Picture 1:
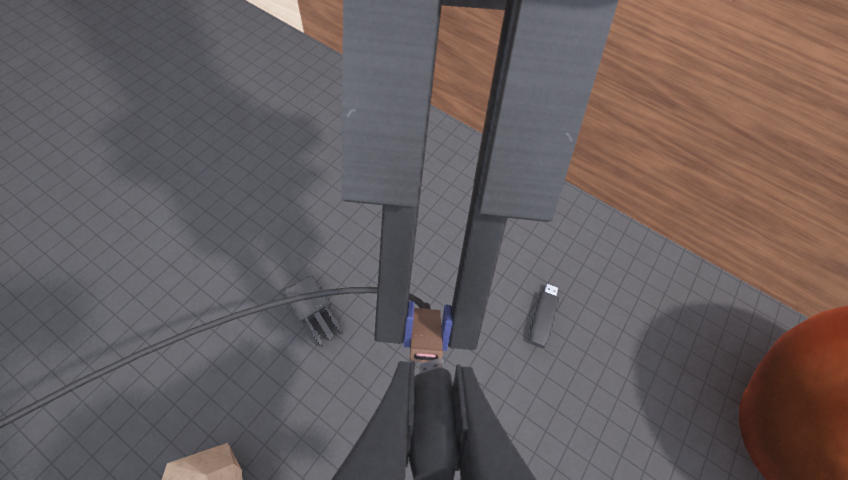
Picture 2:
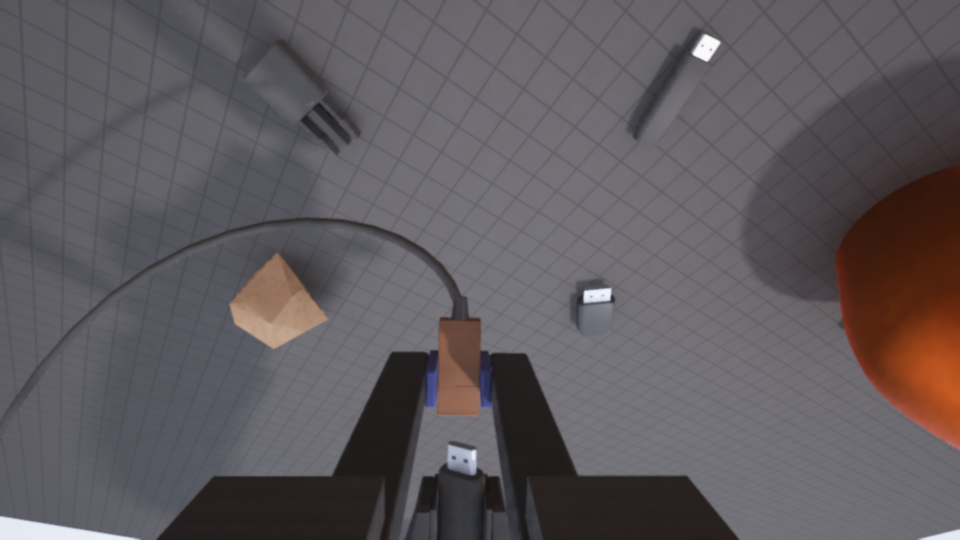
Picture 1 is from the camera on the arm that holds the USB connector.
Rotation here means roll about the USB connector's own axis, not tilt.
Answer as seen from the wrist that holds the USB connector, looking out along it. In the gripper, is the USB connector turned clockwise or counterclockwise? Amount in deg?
28° counterclockwise

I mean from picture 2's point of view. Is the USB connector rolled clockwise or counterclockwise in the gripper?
clockwise

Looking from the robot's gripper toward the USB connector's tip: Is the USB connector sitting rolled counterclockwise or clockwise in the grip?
counterclockwise

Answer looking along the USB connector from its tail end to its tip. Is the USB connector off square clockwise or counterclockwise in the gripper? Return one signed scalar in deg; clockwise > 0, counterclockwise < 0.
-28
